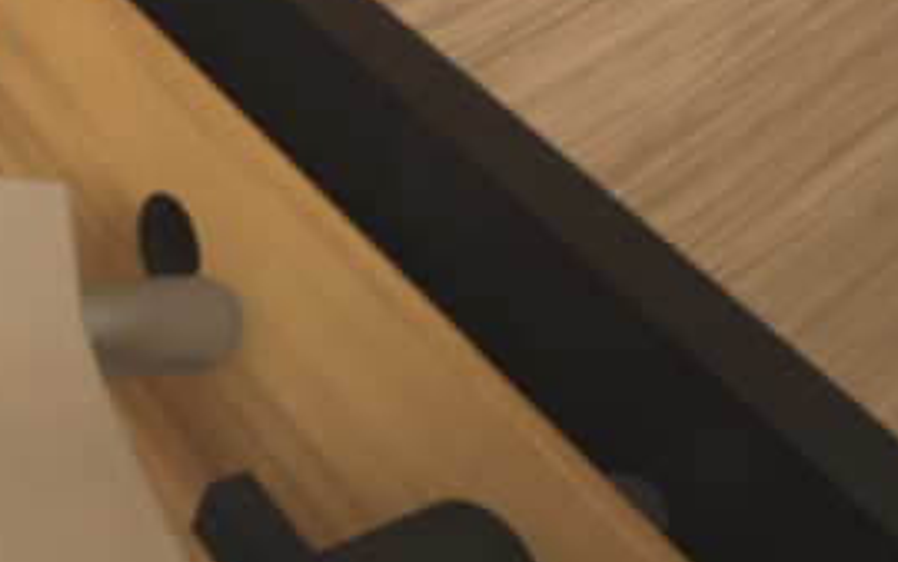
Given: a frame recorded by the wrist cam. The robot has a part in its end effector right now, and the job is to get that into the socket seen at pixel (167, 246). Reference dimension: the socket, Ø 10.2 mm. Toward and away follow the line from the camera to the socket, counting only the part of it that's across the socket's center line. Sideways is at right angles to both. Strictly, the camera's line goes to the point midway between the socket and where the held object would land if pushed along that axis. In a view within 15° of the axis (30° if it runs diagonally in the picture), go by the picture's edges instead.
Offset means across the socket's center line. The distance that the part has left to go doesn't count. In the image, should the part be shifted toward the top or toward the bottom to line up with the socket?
Toward the top
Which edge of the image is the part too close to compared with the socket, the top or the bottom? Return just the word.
bottom
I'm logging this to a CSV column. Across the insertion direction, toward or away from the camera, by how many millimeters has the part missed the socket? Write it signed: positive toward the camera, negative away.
7
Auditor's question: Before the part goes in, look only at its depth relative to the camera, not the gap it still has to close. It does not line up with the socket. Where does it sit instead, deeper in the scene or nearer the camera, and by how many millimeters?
Nearer the camera, 7 mm
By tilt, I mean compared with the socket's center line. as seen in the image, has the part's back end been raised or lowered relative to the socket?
it's been raised.
